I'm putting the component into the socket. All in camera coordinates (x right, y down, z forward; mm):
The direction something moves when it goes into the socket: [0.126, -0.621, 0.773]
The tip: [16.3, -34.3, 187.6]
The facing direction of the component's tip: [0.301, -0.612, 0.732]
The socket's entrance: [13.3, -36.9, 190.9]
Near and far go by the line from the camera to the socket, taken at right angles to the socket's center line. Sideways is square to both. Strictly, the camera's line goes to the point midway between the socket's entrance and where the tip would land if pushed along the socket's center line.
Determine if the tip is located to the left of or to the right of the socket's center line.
right

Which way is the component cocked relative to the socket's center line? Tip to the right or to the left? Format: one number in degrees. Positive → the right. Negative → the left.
+10.2

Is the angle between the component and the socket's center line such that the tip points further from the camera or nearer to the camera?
nearer
